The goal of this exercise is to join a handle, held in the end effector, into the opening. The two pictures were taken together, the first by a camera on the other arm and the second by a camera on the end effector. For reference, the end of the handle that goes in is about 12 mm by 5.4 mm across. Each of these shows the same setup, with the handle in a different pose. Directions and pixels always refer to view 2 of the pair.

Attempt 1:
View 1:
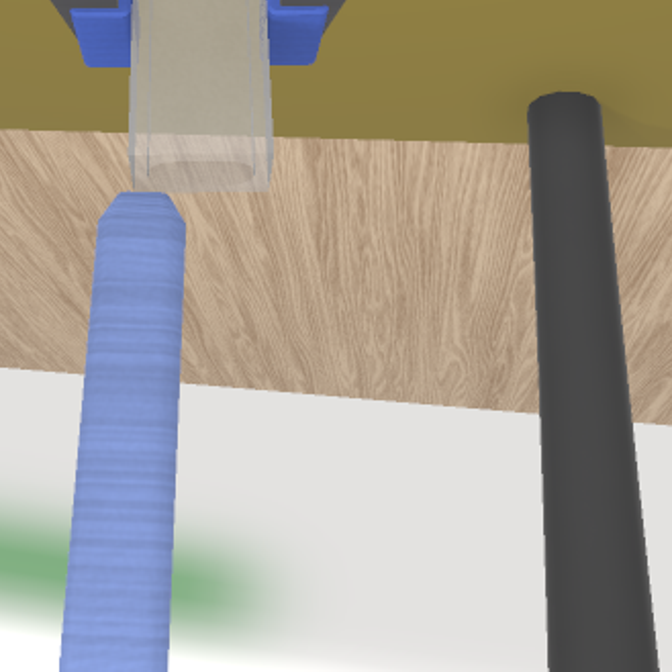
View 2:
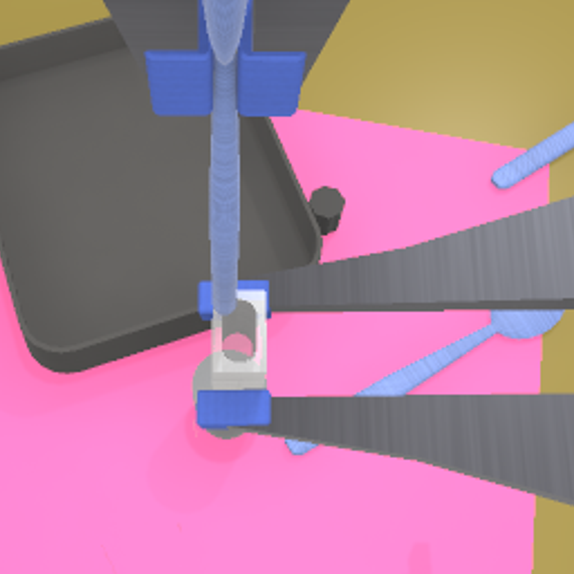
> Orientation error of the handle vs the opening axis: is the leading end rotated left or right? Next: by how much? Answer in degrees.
right, 0.1°

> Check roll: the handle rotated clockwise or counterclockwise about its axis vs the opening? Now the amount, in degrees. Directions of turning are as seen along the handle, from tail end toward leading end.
0.0°

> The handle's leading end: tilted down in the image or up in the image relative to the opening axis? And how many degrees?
down, 2.4°

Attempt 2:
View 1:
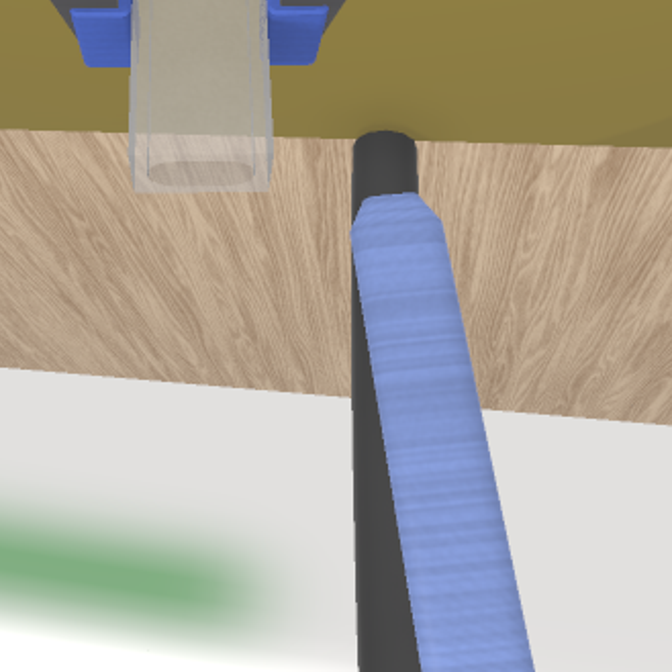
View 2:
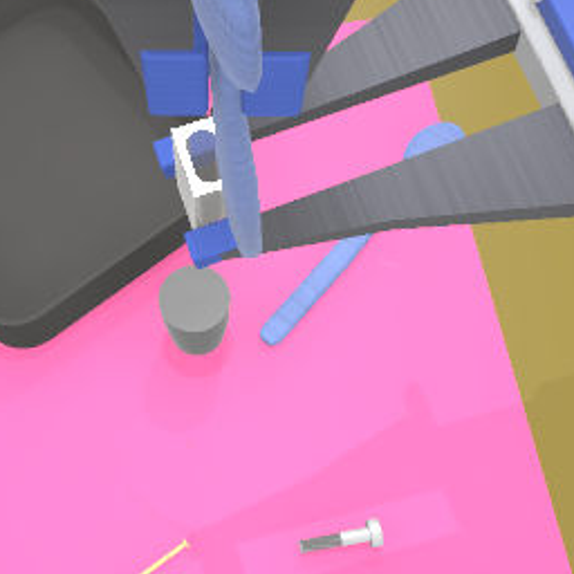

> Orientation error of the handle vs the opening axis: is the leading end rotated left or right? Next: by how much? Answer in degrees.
right, 2.6°

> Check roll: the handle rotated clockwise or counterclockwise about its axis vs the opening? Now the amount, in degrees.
counterclockwise, 1.2°

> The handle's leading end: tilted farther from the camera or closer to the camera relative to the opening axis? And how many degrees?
farther, 6.0°
